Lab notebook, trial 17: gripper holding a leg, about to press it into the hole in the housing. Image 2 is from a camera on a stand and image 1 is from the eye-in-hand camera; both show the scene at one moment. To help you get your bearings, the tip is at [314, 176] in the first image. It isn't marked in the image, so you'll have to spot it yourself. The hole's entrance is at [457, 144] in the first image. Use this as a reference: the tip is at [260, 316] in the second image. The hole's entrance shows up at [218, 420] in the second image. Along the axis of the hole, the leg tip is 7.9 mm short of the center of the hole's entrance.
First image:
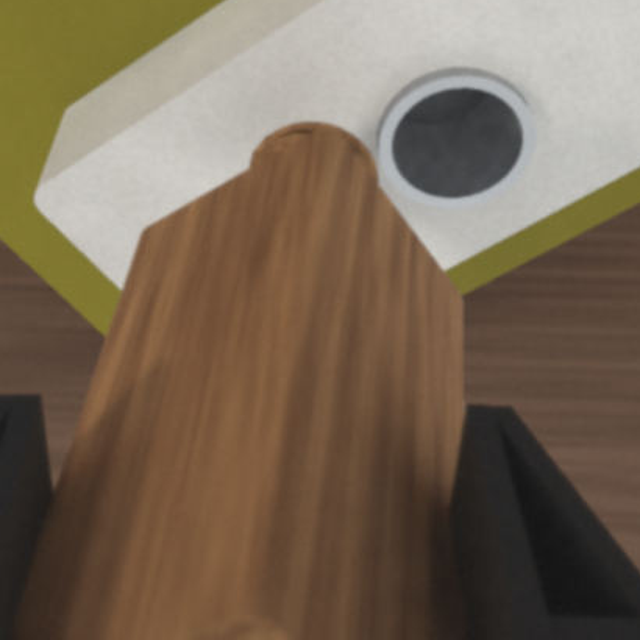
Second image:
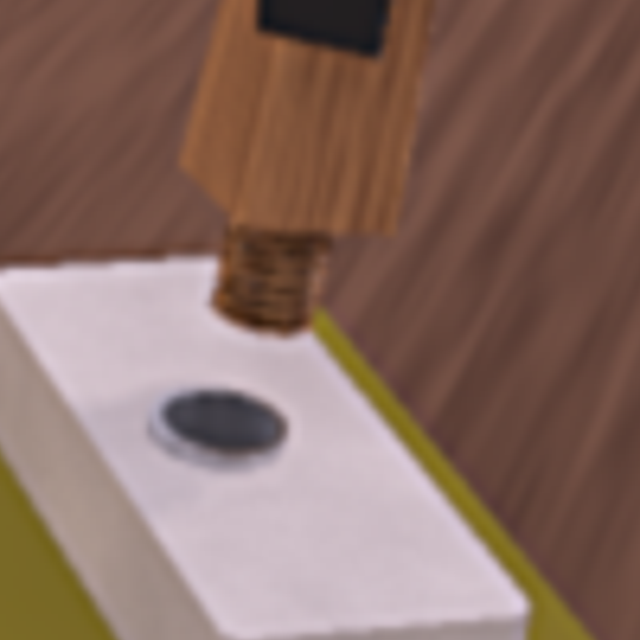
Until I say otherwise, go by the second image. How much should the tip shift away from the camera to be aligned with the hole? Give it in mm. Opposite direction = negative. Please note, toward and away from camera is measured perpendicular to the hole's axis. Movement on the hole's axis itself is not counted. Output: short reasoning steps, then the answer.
The second image: tip at [260, 316], hole at [218, 420]
The first image: tip at [314, 176], hole at [457, 144]
Let g be the gap along the axis, d the offset away from the second image's camera, and s the offset to the right in the second image
s ≈ 4.0 mm
In the second image it looks 15.6 mm out along the axis: 0.88 g + 0.48 d = 15.6
In the first image it looks -17.2 mm across the axis (right is positive): -0.99 d + 0.15 s = -17.2
Solving: g = 7.9 mm, d = 18.0 mm
=> -18.0

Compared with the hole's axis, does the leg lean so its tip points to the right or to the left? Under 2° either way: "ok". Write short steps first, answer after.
Tip at [260, 316]
30 mm back along its center line: [302, 123]
If it were straight, that would be at [285, 128]
The difference has a component of 15.8 px to the right
At about 7.08 px/mm, that's 15.8 / 7.08 = 2.2 mm
Its tail end leans asin(2.2 / 30) = 4° that way, so its tip points to the left
=> Left

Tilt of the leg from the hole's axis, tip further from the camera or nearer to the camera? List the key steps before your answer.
If it were straight, the leg would be seen about 63° from end-on
It's seen about 69° from end-on
Its tail end leans 69 - 63 = 6° further from the camera, so its tip points nearer to the camera
=> Nearer
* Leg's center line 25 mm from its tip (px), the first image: [293, 309]
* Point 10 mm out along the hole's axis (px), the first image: [471, 190]
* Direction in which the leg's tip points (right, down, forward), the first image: [0.14, -0.42, 0.89]
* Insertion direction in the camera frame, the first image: [0.02, -0.48, 0.88]
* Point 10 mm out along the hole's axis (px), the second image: [226, 357]
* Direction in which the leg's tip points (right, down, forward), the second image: [-0.17, 0.96, 0.23]
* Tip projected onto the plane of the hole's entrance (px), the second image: [254, 365]
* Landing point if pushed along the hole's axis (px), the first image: [311, 141]

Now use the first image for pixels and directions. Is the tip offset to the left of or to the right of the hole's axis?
Left

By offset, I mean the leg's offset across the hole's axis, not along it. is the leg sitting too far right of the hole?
no

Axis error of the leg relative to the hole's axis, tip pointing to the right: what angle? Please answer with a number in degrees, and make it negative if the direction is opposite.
6
